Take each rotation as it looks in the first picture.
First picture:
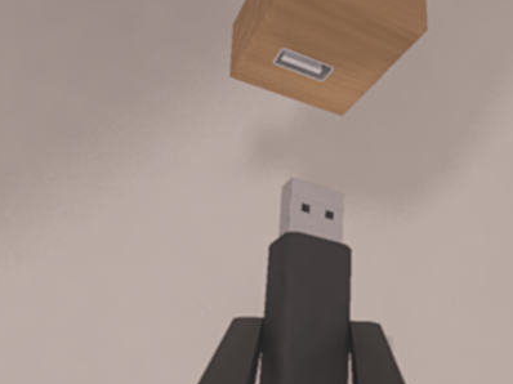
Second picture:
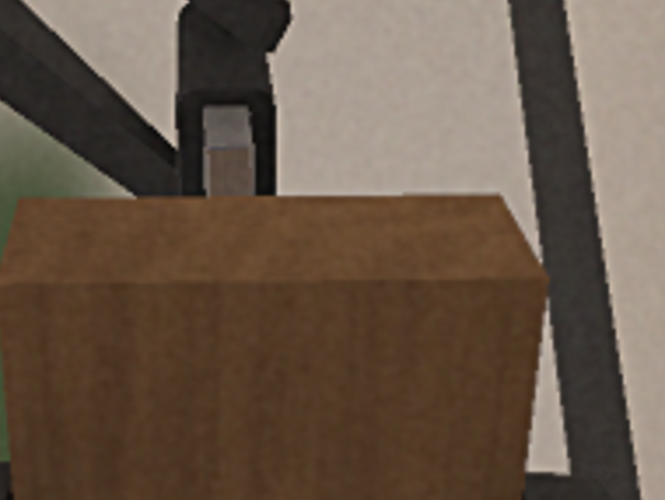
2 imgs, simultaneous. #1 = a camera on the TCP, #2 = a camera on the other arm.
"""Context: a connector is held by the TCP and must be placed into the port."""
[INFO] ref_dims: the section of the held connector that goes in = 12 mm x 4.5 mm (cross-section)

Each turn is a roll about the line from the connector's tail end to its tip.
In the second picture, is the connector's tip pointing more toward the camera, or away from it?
Toward
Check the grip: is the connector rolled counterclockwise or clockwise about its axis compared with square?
Clockwise
